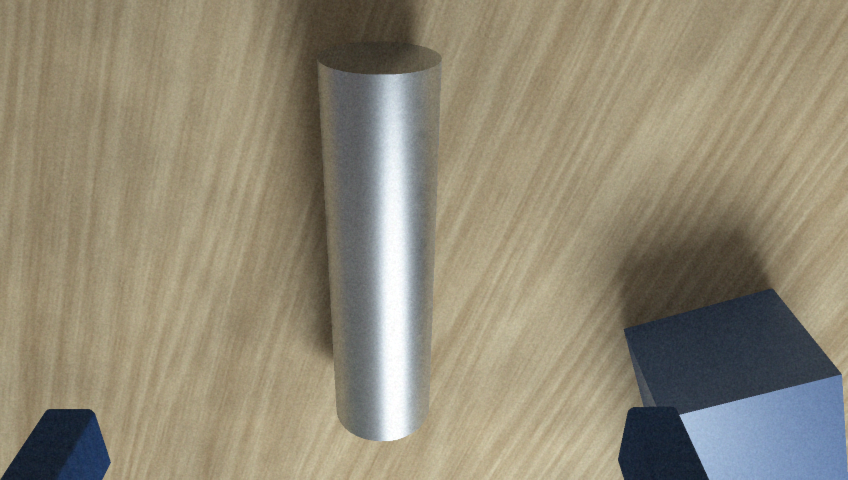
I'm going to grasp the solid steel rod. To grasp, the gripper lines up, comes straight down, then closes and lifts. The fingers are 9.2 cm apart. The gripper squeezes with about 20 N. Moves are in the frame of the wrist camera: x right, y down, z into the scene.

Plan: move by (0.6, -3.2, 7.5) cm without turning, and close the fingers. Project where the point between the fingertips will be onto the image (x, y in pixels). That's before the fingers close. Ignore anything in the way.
(406, 247)

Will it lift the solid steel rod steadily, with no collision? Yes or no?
Yes
